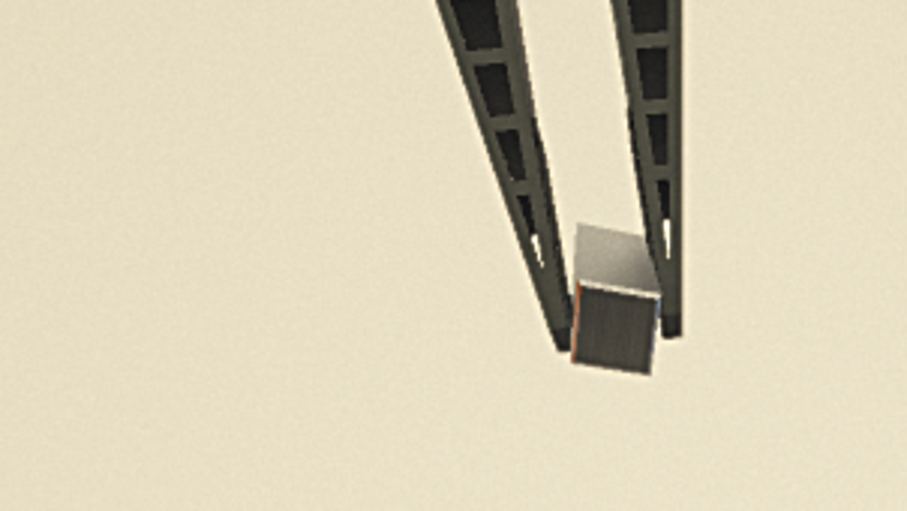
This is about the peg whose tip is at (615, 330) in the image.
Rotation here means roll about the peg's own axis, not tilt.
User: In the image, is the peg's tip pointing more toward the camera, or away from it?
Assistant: toward
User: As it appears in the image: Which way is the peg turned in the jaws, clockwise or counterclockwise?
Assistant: clockwise
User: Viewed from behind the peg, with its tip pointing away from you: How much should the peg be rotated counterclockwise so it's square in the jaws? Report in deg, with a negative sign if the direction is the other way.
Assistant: -16.5
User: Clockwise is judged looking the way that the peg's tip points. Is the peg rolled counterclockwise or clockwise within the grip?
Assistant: counterclockwise
